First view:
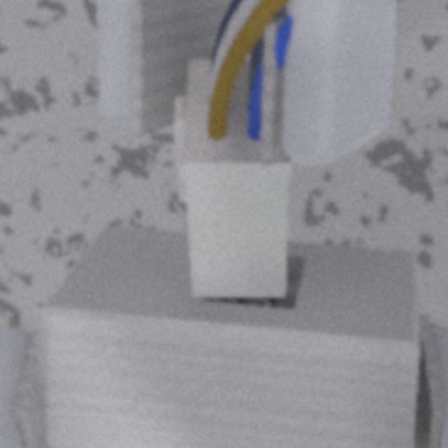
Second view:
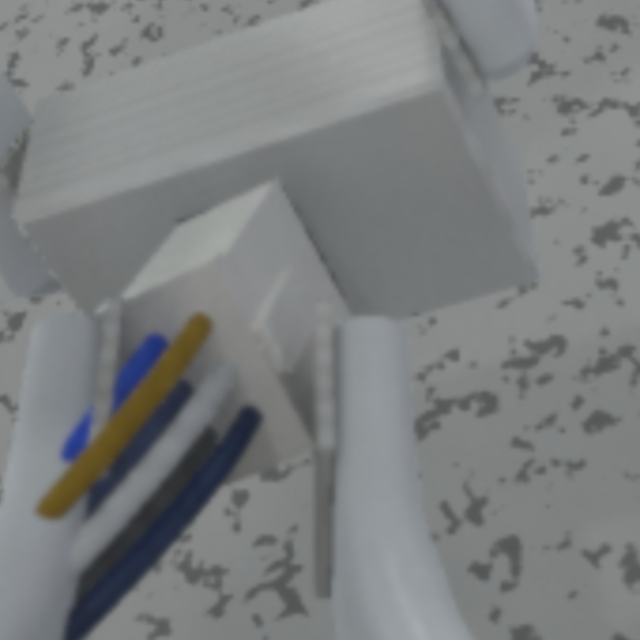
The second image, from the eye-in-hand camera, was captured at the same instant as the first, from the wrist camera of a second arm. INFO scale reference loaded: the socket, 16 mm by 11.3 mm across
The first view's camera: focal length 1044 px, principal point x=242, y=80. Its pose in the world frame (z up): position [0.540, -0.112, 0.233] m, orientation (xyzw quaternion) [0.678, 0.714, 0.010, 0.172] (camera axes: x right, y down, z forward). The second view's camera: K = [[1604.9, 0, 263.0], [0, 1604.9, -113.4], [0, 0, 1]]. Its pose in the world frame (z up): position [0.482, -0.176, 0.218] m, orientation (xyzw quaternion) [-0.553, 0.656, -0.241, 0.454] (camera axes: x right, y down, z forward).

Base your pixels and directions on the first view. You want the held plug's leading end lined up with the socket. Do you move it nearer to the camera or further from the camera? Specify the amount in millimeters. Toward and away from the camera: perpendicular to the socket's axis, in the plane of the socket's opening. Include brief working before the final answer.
The first view: leading end at x=240, y=248, socket at x=256, y=277
The second view: leading end at x=267, y=273, socket at x=262, y=259
Let g be the gap along the axis, d the offset away from the first view's camera, and s the offset to the right in the first view
s ≈ -2.2 mm
In the first view it looks 3.5 mm out along the axis: 0.91 g + 0.41 d = 3.5
In the second view it looks 0.5 mm across the axis (right is positive): 0.54 d - 0.84 s = 0.5
Solving: g = 5.0 mm, d = -2.5 mm
So: 2.5 mm further
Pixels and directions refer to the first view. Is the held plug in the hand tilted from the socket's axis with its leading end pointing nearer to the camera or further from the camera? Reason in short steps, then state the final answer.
If it were straight, the held plug would be seen about 67° from end-on
It's seen about 41° from end-on
Its back end leans 67 - 41 = 26° nearer to the camera, so its leading end points further from the camera
So: Further
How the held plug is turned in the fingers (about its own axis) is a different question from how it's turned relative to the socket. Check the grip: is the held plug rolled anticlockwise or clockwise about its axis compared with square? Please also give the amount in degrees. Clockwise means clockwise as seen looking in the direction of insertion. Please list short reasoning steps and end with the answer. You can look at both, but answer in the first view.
Across its leading end, its midline runs from x=196, y=248 to x=284, y=248
Square in the fingers, that would run from x=202, y=232 to x=279, y=265
So it's rolled about 29° anticlockwise
So: 29 degrees anticlockwise
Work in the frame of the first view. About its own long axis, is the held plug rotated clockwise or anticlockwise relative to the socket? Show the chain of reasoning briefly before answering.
Across its leading end, its midline runs from x=196, y=248 to x=284, y=248
Matched to the socket, that would run from x=197, y=243 to x=284, y=253
So it's rolled about 8° anticlockwise
So: Anticlockwise
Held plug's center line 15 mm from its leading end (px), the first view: x=238, y=161
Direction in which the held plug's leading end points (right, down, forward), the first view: [0.01, 0.77, 0.64]
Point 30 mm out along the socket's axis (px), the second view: x=256, y=525
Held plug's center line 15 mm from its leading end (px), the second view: x=228, y=338
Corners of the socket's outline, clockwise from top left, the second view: x=175, y=220, x=283, y=186, x=347, y=297, x=243, y=329
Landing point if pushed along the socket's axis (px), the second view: x=268, y=235
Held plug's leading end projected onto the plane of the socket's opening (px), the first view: x=239, y=285
